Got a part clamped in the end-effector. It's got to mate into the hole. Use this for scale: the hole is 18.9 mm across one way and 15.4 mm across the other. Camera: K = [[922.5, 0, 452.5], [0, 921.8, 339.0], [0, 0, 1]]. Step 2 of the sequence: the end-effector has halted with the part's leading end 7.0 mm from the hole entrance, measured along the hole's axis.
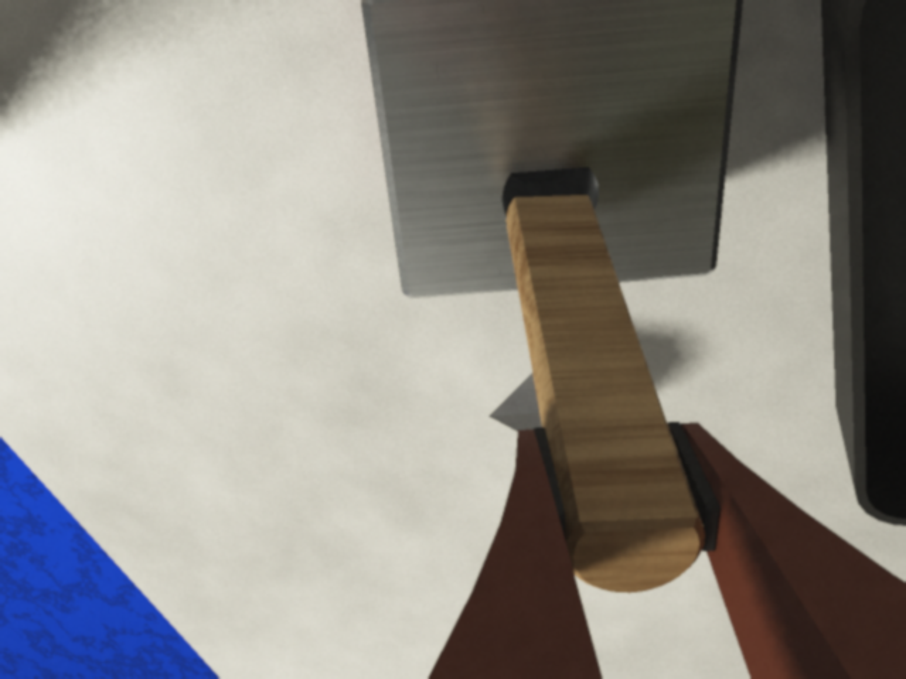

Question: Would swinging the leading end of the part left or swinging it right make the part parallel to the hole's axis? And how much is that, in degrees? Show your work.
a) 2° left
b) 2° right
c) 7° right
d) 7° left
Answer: Leading end at x=549, y=216
50 mm back along its center line: x=592, y=381
If it were straight, that would be at x=582, y=382
The difference has a component of 9.6 px right
At about 6.91 px/mm, that's 9.6 / 6.91 = 1.4 mm
Its rear end leans asin(1.4 / 50) = 2° that way, so its leading end points left
=> b
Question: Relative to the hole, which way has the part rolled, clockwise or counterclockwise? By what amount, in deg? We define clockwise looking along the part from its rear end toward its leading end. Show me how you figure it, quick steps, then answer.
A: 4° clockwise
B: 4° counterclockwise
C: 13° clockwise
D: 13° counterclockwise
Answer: Across its leading end, its midline runs from x=510, y=218 to x=588, y=215
Matched to the hole, that would run from x=510, y=220 to x=588, y=212
So it's rolled about 4° clockwise
=> A
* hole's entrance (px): x=550, y=197
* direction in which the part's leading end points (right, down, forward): [-0.04, -0.59, 0.81]
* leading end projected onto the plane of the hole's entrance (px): x=546, y=199
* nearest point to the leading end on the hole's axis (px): x=553, y=214
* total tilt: 2°
